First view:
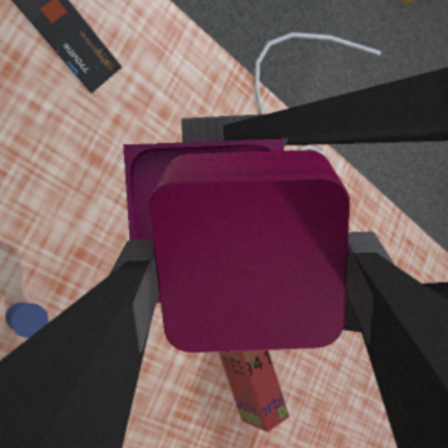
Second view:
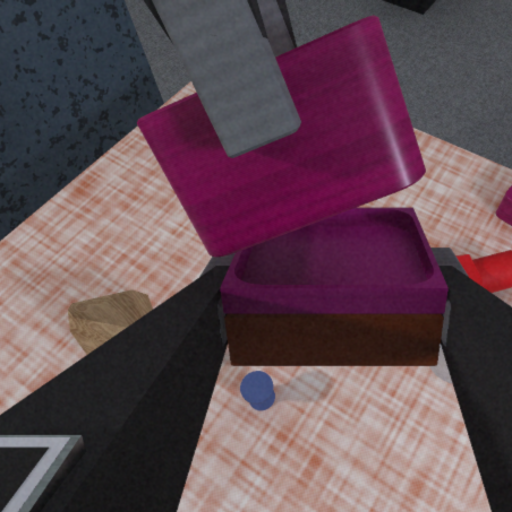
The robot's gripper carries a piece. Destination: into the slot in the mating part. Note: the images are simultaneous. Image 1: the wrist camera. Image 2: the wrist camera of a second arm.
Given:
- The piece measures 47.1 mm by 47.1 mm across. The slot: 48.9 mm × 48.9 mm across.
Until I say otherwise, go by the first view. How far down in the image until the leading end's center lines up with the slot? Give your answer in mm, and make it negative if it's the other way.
-3.2

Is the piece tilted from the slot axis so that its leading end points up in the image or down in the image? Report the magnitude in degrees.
22° up

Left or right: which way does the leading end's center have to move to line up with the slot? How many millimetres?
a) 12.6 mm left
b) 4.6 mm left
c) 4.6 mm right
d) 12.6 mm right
a

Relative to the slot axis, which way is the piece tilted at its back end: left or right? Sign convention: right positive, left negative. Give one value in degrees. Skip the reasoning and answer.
-3

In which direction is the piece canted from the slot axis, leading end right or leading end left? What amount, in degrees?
3° right
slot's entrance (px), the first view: [208, 221]
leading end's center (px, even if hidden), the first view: [250, 230]
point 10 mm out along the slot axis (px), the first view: [208, 220]
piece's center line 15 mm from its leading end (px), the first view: [251, 250]
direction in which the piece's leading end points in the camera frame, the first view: [-0.02, -0.44, 0.90]
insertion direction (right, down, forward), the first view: [-0.07, -0.08, 0.99]
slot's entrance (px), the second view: [334, 240]
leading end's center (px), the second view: [317, 192]
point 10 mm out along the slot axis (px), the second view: [334, 206]
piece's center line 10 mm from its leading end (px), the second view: [301, 152]
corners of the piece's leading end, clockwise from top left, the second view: [248, 199], [399, 140], [429, 180], [204, 264]
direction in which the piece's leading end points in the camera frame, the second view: [0.37, 0.85, 0.39]
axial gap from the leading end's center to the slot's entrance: 18.2 mm
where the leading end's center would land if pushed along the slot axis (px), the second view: [319, 260]
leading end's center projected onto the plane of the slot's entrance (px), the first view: [246, 231]

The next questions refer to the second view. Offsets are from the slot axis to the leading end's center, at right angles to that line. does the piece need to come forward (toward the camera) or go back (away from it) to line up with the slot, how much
back, 12.4 mm

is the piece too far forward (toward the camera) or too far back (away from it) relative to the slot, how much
too far forward, 12.4 mm
